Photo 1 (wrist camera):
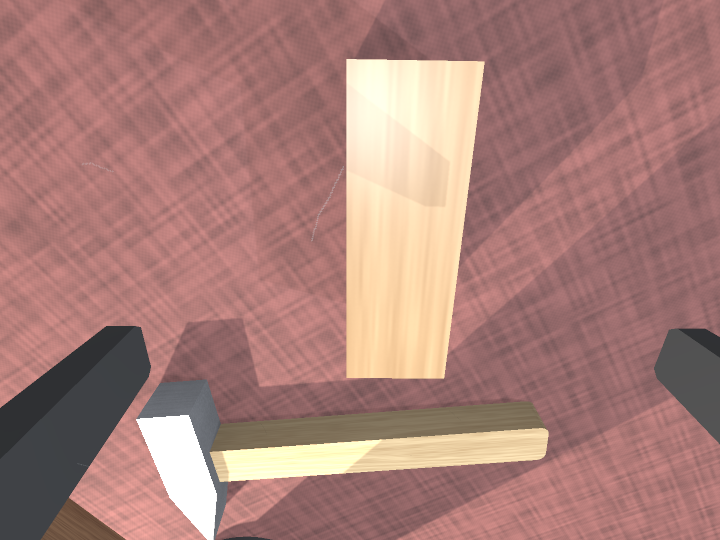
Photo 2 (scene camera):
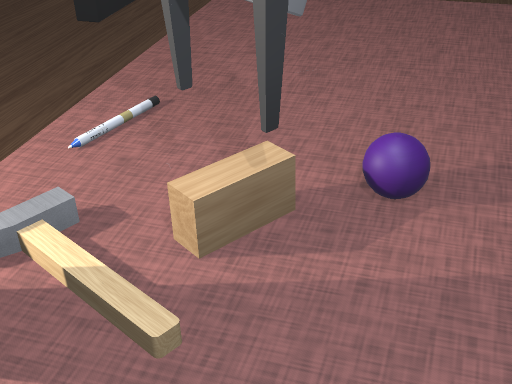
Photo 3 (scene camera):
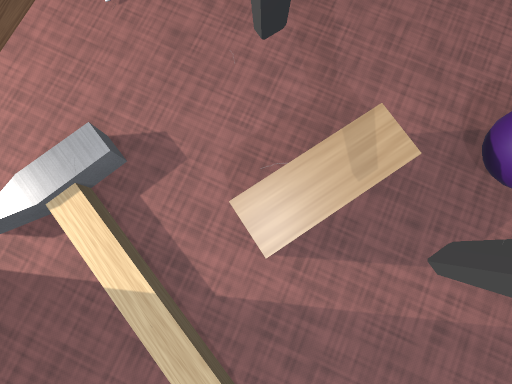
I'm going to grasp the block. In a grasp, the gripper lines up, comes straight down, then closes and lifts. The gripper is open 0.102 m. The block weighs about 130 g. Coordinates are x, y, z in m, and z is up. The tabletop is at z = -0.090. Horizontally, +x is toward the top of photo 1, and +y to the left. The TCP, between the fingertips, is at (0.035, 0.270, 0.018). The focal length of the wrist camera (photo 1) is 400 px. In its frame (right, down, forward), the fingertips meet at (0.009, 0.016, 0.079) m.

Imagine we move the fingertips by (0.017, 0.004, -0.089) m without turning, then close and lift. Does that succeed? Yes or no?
Yes

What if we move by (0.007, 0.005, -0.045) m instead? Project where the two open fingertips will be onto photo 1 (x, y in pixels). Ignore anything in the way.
(197, 236) and (545, 239)

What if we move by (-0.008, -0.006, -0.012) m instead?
(203, 345) and (640, 347)
